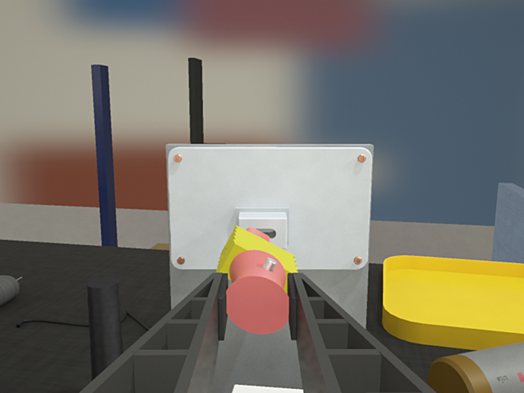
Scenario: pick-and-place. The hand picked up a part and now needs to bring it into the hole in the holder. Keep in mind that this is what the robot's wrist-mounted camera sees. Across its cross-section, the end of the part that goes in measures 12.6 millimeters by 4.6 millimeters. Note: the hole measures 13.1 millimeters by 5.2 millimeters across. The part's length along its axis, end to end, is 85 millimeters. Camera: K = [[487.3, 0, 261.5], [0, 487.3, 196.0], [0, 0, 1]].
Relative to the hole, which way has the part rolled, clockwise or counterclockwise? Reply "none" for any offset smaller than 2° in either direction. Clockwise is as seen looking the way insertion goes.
Clockwise
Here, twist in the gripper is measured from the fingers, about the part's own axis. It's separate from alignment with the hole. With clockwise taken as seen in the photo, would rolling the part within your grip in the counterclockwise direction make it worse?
No
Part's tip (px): [257, 235]
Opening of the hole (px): [262, 233]
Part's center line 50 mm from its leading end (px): [257, 269]
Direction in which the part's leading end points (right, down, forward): [-0.01, -0.18, 0.98]
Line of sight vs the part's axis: 15°
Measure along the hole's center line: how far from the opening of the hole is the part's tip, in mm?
Hard to tell when looking along the axis: roughly 0 to 10 mm. A side view would help.
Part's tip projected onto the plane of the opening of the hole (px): [257, 233]
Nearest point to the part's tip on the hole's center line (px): [262, 235]
